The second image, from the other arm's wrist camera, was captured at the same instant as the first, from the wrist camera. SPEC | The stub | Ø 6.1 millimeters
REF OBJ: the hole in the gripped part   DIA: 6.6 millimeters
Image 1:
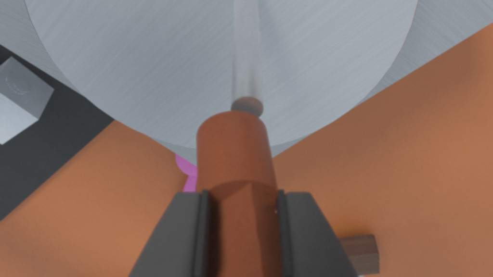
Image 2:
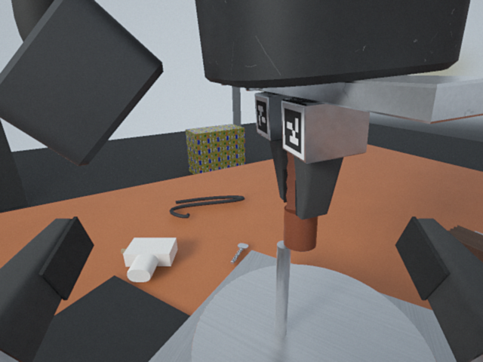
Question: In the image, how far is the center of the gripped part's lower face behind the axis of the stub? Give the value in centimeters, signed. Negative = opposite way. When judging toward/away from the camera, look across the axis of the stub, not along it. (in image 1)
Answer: +0.58

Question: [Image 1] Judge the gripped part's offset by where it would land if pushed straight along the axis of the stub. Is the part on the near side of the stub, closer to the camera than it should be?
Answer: No

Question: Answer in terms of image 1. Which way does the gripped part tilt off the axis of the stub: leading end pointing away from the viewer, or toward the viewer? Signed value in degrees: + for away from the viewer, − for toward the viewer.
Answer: -1.4

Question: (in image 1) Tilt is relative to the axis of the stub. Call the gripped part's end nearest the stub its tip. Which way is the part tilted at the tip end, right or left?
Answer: Left
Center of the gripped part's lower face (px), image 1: [231, 135]
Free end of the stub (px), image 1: [247, 109]
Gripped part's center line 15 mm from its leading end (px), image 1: [238, 200]
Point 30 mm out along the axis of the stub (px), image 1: [248, 257]
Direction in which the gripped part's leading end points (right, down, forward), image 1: [-0.10, -0.73, 0.68]
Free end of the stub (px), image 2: [284, 244]
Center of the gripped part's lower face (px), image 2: [299, 243]
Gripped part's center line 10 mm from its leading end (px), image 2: [300, 222]
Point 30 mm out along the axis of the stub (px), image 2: [287, 179]
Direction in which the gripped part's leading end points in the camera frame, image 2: [0.02, 0.96, 0.28]
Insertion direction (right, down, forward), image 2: [0.02, 0.93, 0.37]
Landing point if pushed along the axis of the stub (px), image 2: [299, 246]
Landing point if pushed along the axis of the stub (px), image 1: [231, 131]
